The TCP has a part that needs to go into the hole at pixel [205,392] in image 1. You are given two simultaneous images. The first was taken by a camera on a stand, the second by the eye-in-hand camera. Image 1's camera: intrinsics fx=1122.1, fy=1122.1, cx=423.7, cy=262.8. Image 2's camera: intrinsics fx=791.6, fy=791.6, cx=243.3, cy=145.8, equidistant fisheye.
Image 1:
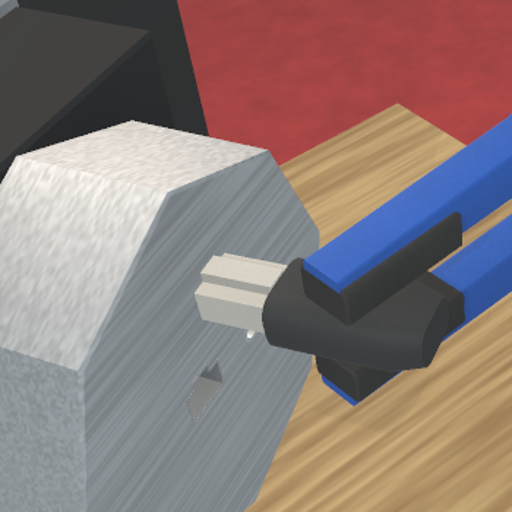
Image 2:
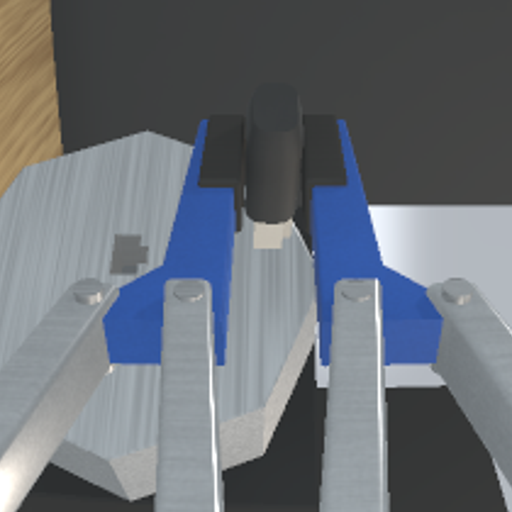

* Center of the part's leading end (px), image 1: (212, 285)
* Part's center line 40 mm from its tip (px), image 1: (410, 327)
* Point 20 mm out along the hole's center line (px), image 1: (288, 417)
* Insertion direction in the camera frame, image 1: [-0.92, -0.22, 0.34]
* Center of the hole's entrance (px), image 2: (125, 254)
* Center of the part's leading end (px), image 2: (267, 228)
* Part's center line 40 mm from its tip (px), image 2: (274, 122)
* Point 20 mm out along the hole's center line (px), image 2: (114, 207)
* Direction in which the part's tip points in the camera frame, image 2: [-0.01, 0.61, 0.79]
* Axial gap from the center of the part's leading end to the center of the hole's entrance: 10.5 mm
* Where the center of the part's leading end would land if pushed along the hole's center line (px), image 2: (266, 252)
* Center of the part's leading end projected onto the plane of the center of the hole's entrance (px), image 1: (165, 273)

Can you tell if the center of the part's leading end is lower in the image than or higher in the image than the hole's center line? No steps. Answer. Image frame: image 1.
Higher

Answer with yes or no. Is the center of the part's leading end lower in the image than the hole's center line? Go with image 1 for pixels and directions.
No

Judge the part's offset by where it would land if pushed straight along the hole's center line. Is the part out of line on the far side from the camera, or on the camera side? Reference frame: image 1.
On the camera side, 29.1 mm.

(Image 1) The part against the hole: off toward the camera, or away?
toward the camera

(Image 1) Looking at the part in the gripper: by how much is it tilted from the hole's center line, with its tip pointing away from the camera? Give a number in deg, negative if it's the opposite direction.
0

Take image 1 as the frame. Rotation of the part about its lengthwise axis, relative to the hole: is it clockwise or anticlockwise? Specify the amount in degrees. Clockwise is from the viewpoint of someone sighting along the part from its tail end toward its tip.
0°

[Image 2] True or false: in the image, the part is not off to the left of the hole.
True

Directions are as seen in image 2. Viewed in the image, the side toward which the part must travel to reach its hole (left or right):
Left
